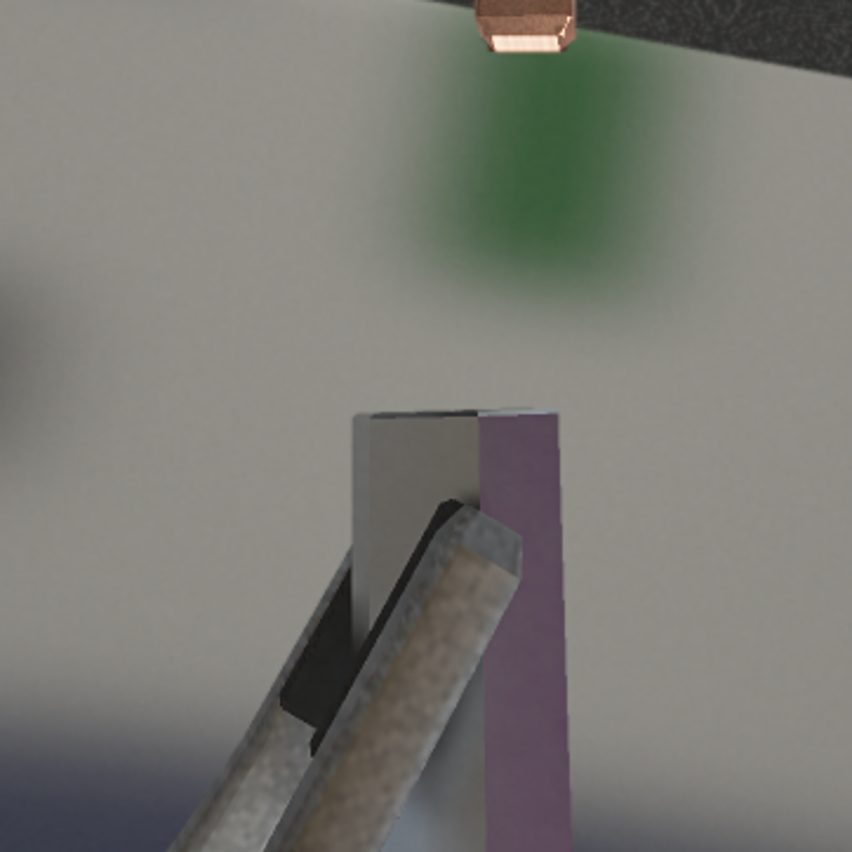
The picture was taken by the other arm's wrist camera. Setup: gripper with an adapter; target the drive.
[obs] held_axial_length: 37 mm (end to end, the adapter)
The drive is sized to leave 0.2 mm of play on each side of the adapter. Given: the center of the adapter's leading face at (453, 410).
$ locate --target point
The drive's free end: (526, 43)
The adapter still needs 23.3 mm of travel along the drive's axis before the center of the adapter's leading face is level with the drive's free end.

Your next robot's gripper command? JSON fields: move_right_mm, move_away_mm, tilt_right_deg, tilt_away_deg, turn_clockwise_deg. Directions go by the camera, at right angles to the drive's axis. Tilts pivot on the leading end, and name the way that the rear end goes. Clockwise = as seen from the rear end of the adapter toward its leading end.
{"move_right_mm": 4.2, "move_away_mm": -0.1, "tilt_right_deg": -2, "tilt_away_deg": -1, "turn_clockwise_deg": -18}
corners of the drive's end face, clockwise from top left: (482, 34), (564, 34), (567, 52), (489, 52)
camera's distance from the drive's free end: 10.1 cm
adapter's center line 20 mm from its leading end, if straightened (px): (445, 765)
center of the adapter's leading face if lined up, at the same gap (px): (522, 411)
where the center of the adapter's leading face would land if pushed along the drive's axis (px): (461, 42)
